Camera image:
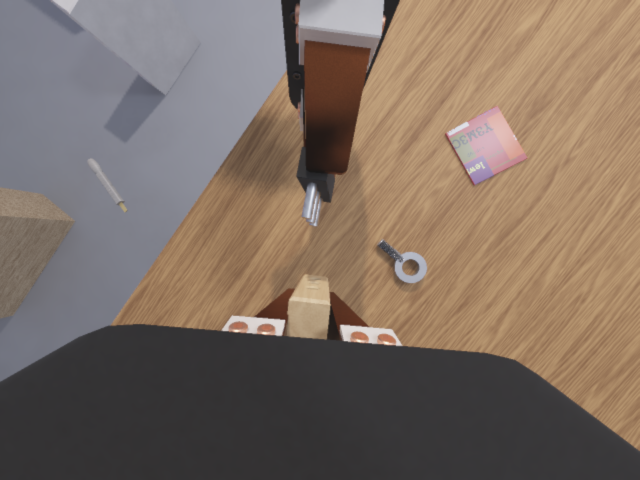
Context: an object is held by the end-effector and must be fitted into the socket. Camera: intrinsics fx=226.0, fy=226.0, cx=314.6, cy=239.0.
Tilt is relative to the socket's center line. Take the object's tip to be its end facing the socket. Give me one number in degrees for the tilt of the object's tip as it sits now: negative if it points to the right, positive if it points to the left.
+4.6°
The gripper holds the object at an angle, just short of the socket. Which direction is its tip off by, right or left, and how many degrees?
Left, 4.6 degrees
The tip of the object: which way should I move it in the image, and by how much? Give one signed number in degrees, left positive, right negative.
-4.6°
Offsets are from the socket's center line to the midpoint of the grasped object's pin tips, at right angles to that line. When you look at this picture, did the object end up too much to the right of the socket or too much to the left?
left
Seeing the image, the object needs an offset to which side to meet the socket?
The right
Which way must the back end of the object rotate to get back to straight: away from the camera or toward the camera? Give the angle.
Toward the camera, 3.4°
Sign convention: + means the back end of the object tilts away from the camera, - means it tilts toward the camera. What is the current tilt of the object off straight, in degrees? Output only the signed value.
+3.4
